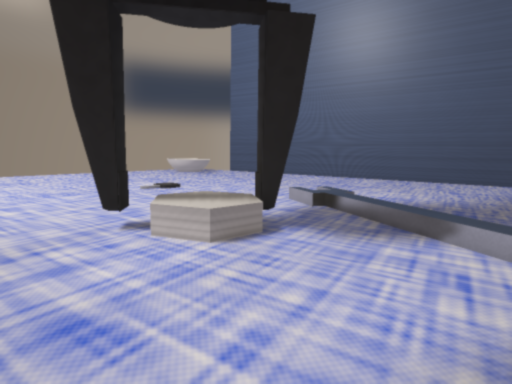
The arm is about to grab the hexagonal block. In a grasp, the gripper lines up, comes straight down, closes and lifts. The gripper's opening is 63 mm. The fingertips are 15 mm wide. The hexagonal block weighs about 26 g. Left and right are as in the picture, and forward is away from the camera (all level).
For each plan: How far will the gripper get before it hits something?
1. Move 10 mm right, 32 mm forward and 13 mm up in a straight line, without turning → All the way
